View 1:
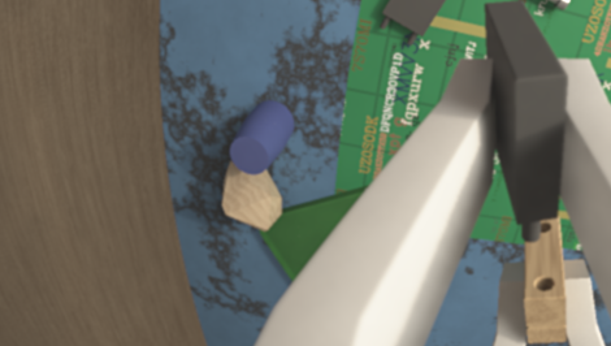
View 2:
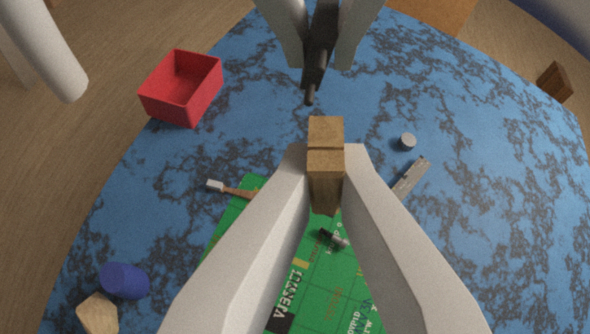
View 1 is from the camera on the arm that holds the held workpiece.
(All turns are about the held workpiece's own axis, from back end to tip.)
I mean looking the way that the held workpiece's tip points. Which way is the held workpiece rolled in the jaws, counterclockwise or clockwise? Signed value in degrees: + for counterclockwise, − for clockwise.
13
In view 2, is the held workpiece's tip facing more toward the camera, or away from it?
toward
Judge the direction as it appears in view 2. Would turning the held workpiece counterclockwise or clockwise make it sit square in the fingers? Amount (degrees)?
13° counterclockwise
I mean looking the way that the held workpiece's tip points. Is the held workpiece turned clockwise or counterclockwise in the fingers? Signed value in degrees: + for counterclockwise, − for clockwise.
13
